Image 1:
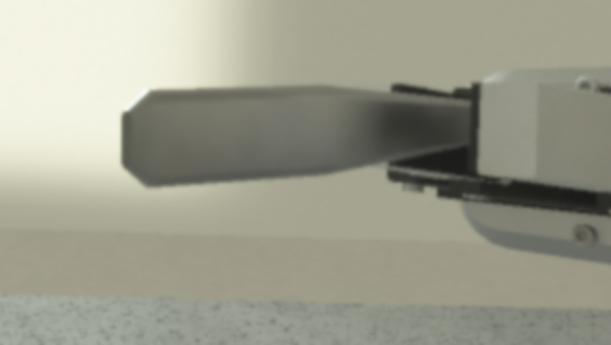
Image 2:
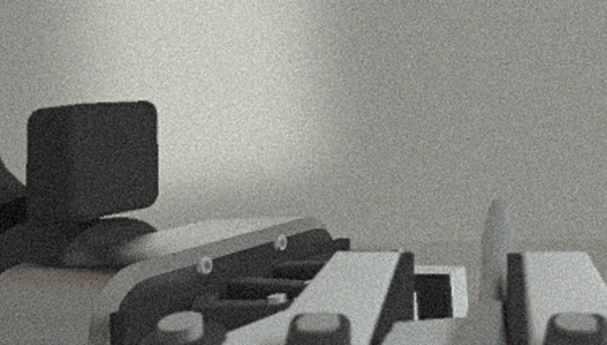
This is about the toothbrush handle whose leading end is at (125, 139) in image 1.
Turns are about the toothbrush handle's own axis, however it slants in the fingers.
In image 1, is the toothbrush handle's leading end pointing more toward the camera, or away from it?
toward

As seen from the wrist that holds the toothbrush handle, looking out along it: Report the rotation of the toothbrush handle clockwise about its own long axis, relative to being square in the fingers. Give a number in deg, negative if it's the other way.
-5

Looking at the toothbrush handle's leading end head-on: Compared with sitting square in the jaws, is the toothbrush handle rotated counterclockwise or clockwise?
clockwise

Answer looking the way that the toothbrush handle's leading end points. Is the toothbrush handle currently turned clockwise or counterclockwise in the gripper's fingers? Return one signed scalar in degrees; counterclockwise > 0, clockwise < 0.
5
